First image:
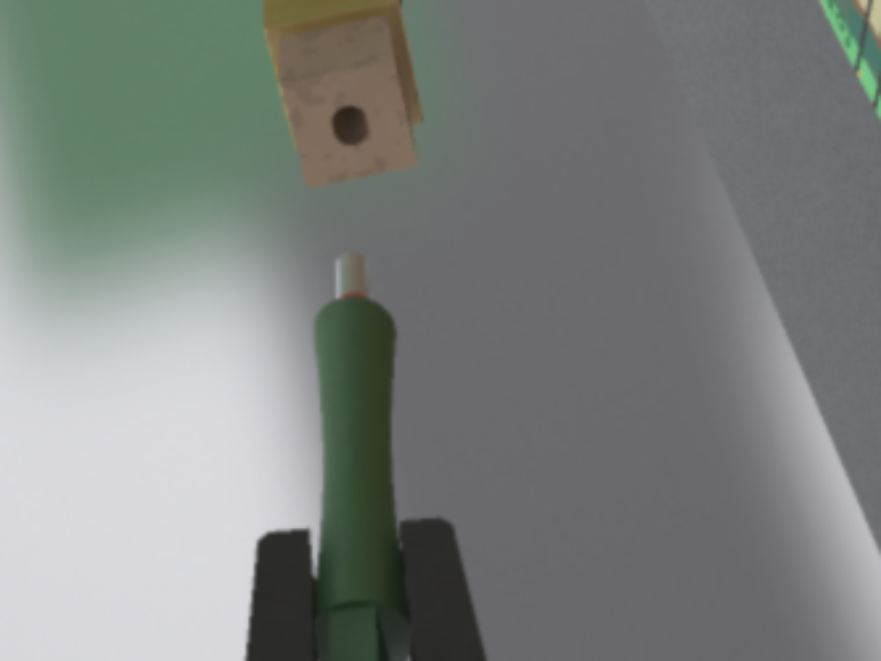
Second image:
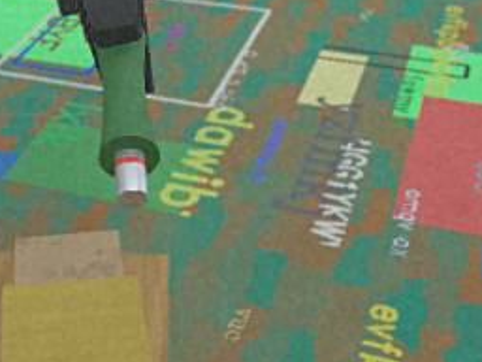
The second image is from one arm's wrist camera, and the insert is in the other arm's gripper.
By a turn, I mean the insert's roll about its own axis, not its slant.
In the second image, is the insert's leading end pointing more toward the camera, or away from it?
toward

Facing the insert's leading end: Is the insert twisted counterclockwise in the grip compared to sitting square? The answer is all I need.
no
